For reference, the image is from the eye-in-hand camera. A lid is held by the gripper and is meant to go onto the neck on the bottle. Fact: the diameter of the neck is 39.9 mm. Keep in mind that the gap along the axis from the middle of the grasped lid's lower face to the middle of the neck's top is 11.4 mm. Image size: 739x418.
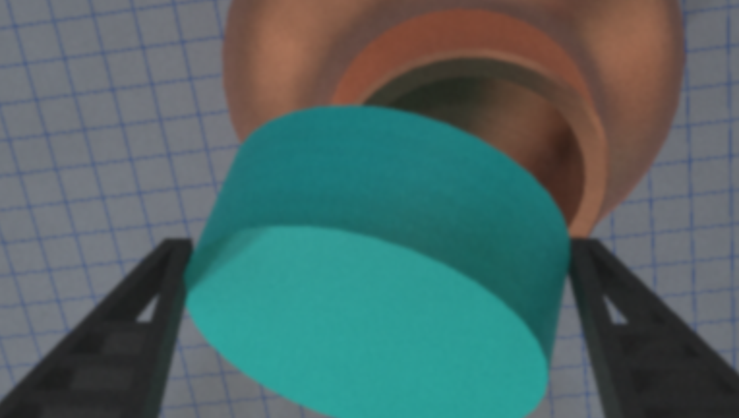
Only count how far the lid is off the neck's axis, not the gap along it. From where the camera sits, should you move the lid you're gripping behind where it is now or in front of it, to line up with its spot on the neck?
Behind

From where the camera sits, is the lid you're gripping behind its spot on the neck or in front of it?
In front

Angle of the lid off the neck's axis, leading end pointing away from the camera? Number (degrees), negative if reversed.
-22

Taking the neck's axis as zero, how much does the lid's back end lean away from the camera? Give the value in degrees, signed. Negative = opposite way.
22

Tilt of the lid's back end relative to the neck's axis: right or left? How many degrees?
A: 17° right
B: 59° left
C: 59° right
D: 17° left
D

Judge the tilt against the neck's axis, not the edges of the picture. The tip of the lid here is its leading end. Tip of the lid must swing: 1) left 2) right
1

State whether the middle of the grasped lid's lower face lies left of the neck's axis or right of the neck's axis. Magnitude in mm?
left, 10.1 mm

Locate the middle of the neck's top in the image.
(467,183)

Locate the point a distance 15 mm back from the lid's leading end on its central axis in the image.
(365,318)

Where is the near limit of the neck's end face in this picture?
(457,57)

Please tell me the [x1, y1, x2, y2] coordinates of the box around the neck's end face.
[330, 57, 605, 296]

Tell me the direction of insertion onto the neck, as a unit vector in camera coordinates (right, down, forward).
[0.05, -0.42, 0.90]

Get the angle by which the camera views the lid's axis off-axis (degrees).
56°

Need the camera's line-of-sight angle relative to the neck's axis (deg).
29°

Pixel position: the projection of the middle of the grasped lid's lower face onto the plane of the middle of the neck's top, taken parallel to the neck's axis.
(393,179)

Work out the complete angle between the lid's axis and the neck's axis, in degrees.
28°
